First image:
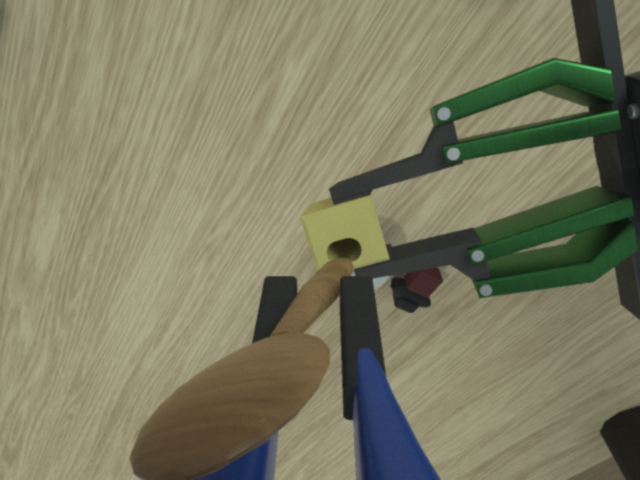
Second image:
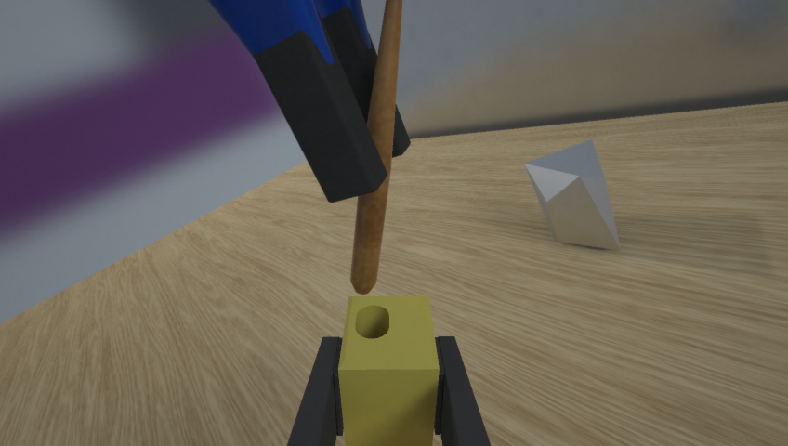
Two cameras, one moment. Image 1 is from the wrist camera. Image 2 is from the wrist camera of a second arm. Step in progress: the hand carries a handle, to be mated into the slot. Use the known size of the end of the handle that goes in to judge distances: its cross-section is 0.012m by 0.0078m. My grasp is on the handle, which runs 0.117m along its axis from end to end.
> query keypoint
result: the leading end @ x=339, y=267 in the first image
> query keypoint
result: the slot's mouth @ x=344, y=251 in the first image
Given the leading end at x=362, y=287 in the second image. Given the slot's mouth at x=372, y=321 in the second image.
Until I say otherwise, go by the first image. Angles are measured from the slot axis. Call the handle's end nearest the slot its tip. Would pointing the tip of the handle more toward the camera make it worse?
No
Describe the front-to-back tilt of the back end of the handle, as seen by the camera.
Leaning toward the camera
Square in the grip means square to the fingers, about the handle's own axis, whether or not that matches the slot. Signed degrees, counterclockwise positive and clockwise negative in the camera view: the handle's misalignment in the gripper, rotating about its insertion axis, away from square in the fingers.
16°
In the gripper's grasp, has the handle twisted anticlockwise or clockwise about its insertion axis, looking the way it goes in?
Anticlockwise
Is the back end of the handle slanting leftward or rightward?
It slants leftward.
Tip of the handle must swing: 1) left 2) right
1
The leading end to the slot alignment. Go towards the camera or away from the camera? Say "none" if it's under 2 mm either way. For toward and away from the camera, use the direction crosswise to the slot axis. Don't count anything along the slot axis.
Towards
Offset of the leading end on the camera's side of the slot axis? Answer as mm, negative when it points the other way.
-3.5
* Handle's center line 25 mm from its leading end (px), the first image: x=327, y=282
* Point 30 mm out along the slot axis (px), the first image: x=341, y=273
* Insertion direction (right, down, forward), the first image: [0.07, -0.24, 0.97]
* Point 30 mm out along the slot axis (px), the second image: x=370, y=238
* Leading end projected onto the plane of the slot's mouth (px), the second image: x=363, y=316
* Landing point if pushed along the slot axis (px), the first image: x=341, y=259
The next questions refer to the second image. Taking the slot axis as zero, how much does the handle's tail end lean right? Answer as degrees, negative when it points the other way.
7
